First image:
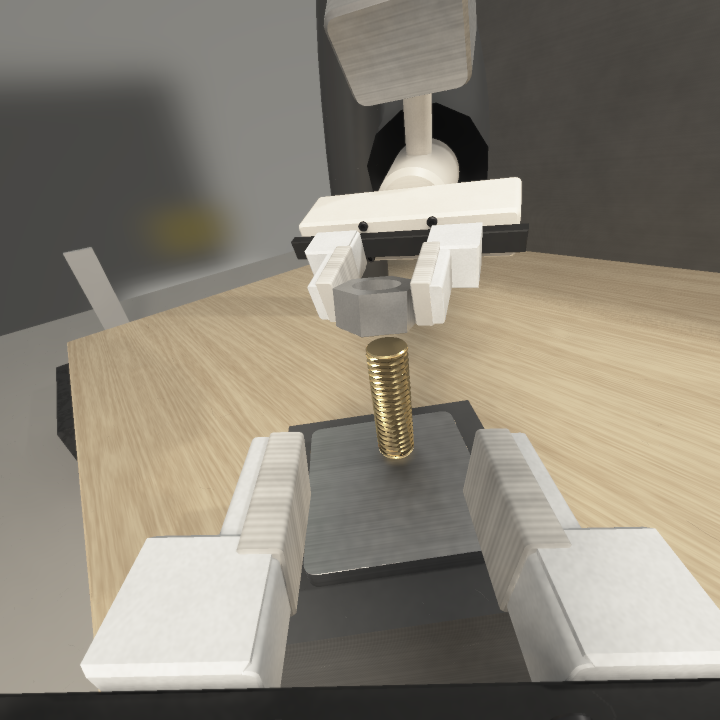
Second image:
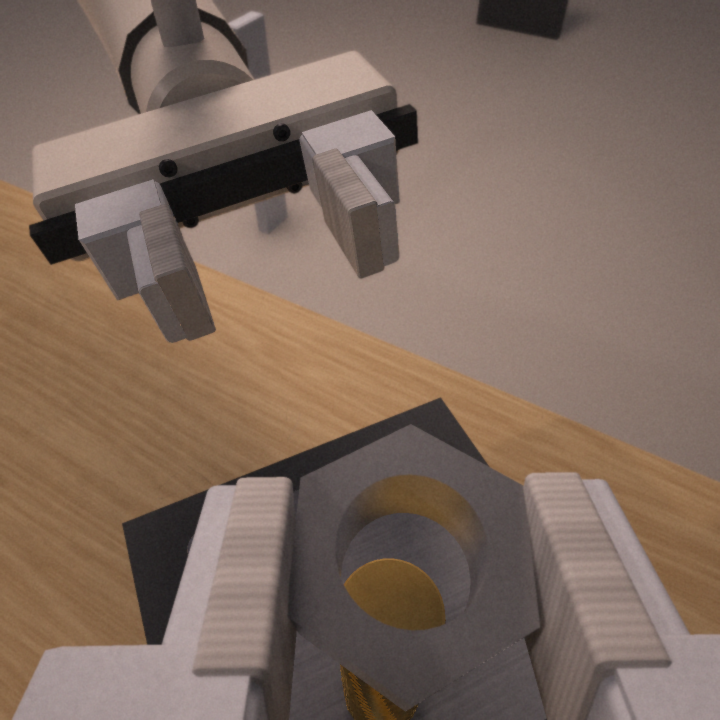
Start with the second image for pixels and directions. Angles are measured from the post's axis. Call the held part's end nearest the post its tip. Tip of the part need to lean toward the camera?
Yes
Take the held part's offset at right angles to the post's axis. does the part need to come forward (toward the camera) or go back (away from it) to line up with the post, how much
forward, 2.0 mm
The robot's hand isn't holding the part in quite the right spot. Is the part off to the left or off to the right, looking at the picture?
It's off to the right.
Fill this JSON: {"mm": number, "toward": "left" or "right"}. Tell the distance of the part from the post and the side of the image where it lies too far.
{"mm": 1.7, "toward": "right"}
